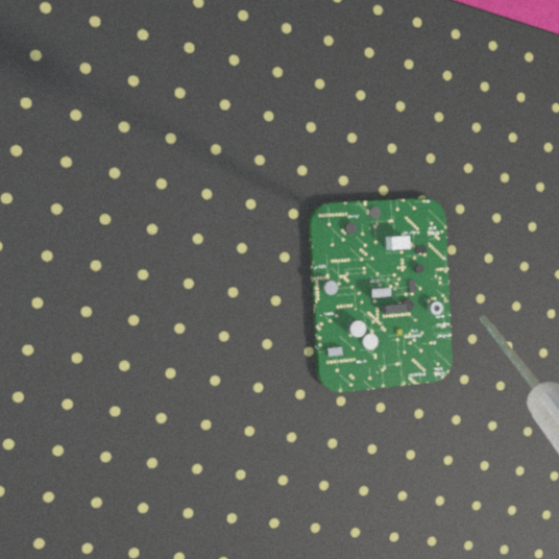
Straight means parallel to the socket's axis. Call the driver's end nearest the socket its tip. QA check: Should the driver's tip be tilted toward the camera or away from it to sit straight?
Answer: The tip should be tilted 11° toward the camera.

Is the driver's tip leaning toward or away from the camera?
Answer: It's leaning away from the camera.

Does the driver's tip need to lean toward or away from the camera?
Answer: It needs to lean toward the camera.

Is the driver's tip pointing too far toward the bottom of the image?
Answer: No

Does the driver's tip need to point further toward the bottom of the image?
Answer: Yes

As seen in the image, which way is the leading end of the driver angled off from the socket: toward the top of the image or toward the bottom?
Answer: top
